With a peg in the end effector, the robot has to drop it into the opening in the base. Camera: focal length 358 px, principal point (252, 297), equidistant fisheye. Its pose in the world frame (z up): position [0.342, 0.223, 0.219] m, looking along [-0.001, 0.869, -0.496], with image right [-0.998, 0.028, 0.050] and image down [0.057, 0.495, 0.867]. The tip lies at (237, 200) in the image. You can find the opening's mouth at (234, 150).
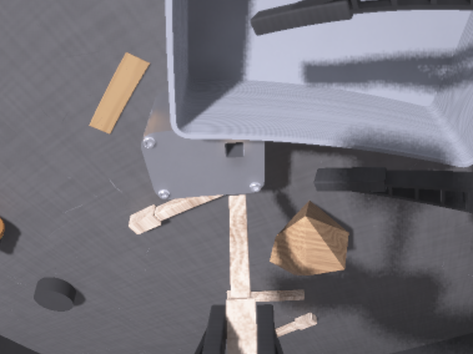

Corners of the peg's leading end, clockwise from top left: (229, 195), (245, 195), (246, 205), (230, 206)
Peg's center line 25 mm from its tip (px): (239, 238)
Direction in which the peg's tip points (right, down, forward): [-0.04, -0.91, 0.41]
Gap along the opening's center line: 18.9 mm
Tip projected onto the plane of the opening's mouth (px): (237, 178)
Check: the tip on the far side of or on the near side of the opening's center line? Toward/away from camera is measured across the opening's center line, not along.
Far side
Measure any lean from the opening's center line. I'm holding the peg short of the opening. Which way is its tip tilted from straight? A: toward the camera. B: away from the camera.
A
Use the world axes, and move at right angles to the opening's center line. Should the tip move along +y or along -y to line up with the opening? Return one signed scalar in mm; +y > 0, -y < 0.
-21.0
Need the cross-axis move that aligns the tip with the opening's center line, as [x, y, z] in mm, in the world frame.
[0.1, -21.0, 0.0]
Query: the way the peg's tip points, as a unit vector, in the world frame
[-0.01, -0.09, -1.00]
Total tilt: 5 degrees
